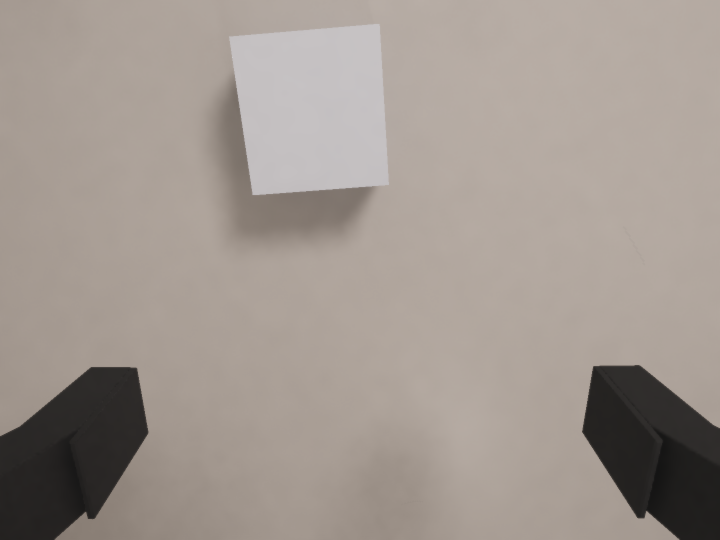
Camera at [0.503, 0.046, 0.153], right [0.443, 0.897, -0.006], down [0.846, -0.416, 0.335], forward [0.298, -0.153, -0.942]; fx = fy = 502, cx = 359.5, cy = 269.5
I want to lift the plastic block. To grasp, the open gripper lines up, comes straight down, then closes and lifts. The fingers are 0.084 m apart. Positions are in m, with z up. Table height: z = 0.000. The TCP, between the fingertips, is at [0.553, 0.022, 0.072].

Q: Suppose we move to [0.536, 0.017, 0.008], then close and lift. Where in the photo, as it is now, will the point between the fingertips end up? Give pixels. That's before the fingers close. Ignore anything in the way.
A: [326, 241]

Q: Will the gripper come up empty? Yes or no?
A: Yes
